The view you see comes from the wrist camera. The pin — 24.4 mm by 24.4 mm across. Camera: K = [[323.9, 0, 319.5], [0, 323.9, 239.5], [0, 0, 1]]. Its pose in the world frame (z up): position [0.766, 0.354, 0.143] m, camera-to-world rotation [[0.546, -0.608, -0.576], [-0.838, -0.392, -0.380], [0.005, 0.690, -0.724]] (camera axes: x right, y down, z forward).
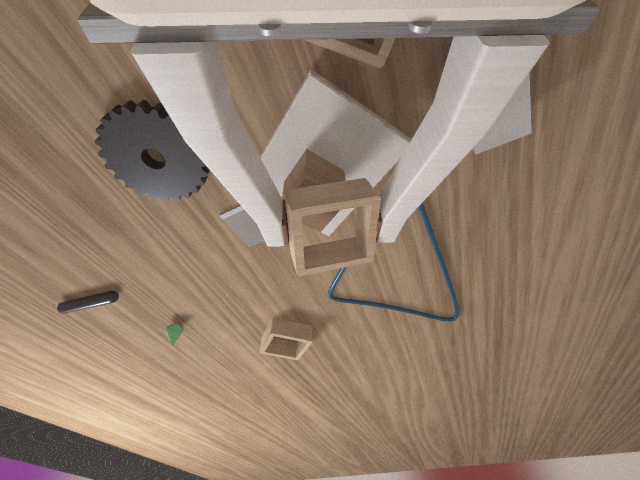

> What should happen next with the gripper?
Tilt the held collar's back end 14 degrees to the left and 4 degrees further from the camera, pivoting on its leading end. Twist it 34 degrees clockwise, as seen from its back end. Move the held collar 6.6 mm to the left. Then slide it straight on.
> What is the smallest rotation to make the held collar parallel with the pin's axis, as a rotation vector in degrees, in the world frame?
[-10, -11, 0]
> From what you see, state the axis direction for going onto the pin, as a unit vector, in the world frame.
[0.00, 0.00, -1.00]
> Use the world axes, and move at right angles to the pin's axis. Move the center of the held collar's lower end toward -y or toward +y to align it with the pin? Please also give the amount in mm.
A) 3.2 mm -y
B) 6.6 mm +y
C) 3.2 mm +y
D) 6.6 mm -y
B
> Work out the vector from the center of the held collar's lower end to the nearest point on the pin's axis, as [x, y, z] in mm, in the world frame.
[-1.9, 6.6, 0.0]
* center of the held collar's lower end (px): (326, 218)
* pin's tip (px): (313, 207)
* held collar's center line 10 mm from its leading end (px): (332, 230)
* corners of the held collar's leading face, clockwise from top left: (283, 189), (367, 177), (361, 241), (290, 255)
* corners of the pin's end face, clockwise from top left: (305, 178), (347, 201), (320, 232), (279, 213)
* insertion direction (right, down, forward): [-0.01, -0.69, 0.72]
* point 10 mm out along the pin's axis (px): (313, 220)
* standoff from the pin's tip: 6.1 mm
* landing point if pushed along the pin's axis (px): (326, 210)
